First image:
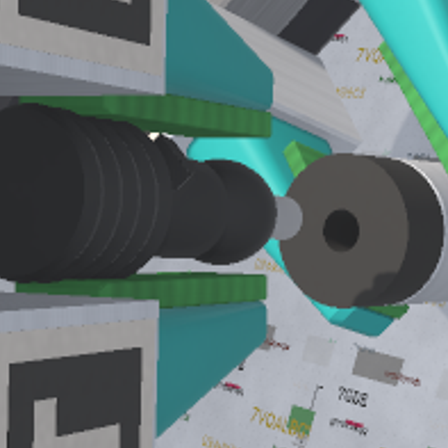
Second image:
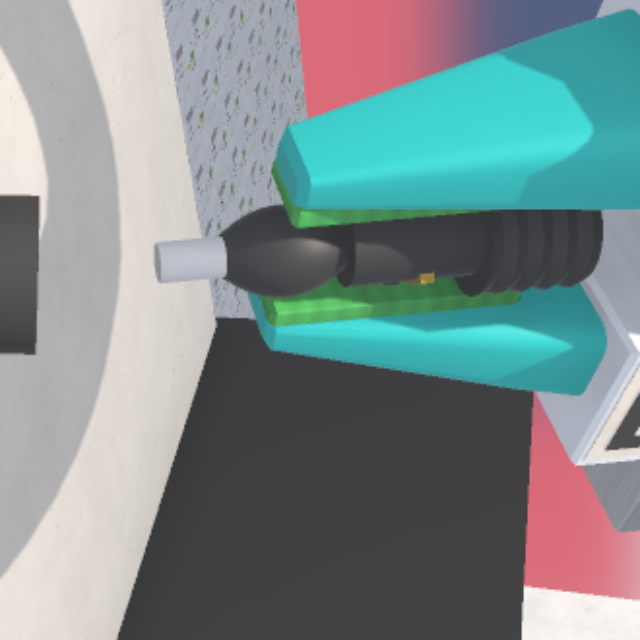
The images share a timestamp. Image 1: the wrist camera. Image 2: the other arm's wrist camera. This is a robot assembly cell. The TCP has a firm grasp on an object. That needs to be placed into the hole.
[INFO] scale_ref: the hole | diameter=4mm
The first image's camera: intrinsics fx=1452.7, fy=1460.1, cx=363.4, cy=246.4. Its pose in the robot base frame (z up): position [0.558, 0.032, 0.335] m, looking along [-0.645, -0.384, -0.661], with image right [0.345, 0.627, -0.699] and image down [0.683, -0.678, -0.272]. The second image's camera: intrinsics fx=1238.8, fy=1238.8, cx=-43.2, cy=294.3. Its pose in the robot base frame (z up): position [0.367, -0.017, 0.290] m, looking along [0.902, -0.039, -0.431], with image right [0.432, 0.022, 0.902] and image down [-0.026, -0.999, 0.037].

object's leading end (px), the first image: (284,218)
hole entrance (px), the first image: (341,230)
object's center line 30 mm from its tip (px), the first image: (80,198)
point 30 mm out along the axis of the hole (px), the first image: (125,226)
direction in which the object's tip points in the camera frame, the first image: [0.40, 0.03, 0.92]
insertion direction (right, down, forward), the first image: [0.52, 0.00, 0.85]
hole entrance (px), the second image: (37,275)
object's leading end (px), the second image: (157,263)
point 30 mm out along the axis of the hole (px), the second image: (379,283)
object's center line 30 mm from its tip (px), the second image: (492,230)
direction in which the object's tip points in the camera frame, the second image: [-1.00, 0.10, 0.00]
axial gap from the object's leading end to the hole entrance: 10.6 mm
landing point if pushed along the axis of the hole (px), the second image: (38,260)
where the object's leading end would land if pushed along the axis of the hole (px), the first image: (349,220)
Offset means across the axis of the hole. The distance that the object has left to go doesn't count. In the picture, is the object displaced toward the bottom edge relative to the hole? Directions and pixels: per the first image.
No
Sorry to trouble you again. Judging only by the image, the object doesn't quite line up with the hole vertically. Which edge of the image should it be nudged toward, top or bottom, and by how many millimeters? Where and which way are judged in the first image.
Bottom, 1.0 mm
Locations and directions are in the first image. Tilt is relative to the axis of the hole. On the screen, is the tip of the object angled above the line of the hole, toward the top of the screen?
No
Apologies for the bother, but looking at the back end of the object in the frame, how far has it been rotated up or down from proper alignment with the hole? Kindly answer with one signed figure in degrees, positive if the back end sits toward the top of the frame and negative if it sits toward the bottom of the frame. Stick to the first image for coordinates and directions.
+2°
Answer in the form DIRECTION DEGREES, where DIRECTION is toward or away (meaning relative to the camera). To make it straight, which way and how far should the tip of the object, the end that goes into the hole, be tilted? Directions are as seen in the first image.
toward 8
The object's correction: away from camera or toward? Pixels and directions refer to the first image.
Away from the camera.
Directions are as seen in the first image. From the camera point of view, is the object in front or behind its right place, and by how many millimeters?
In front, 0.9 mm
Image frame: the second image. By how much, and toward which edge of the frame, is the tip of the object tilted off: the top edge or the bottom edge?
7° toward the bottom edge
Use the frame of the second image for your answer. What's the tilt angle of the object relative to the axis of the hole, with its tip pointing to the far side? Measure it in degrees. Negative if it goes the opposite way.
-4
